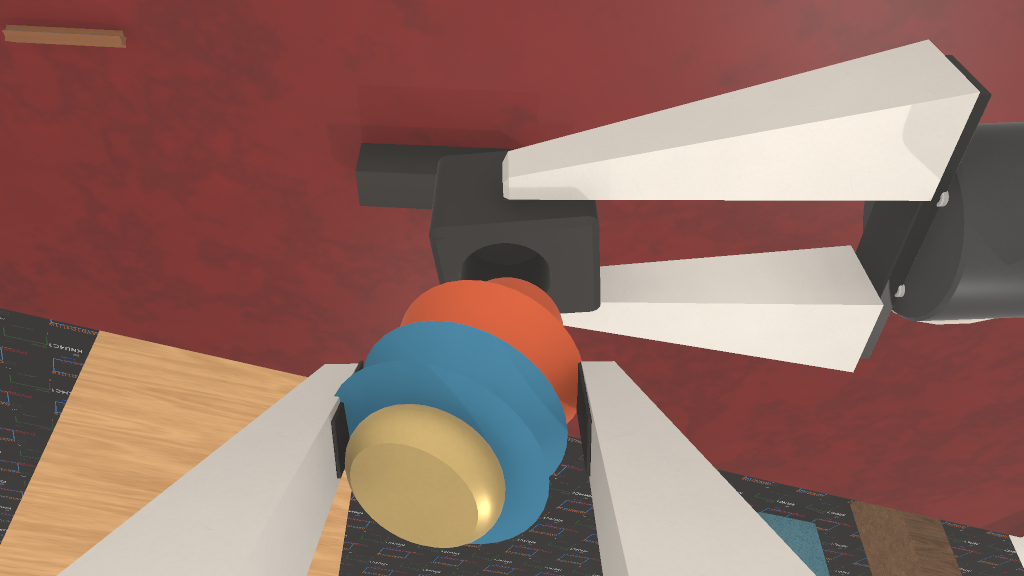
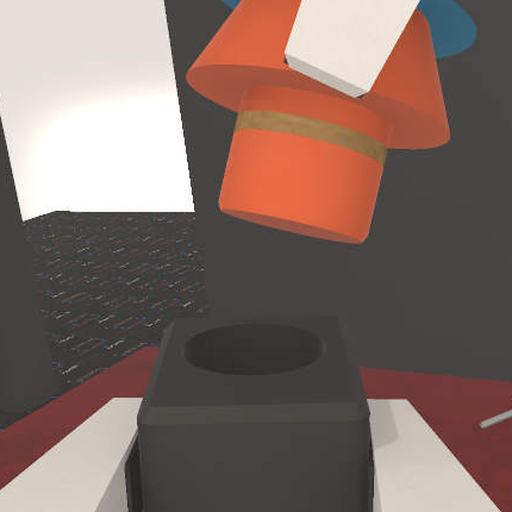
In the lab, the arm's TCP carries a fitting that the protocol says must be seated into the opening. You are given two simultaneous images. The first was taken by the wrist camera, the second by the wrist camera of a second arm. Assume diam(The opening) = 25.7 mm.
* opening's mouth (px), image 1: (505, 278)
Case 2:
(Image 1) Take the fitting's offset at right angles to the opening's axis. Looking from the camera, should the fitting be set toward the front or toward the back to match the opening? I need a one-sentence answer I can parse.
It should be set toward the back.
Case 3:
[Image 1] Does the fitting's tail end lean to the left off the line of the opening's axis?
yes
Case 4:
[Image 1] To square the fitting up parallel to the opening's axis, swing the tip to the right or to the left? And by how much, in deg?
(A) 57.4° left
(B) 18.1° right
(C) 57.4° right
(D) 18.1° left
D
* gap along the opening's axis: 22.7 mm
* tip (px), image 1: (515, 320)
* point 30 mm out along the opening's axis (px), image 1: (504, 361)
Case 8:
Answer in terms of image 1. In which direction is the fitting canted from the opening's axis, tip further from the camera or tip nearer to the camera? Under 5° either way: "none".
further
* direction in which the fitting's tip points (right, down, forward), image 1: [0.31, -0.49, 0.82]
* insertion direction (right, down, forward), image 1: [0.00, -0.69, 0.72]
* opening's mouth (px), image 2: (253, 347)
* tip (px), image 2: (291, 226)
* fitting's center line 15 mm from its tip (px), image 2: (311, 139)
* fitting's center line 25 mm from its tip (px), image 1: (480, 380)
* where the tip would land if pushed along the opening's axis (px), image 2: (292, 353)
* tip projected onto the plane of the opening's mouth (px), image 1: (515, 259)
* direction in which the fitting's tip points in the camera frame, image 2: [-0.22, 0.97, 0.02]
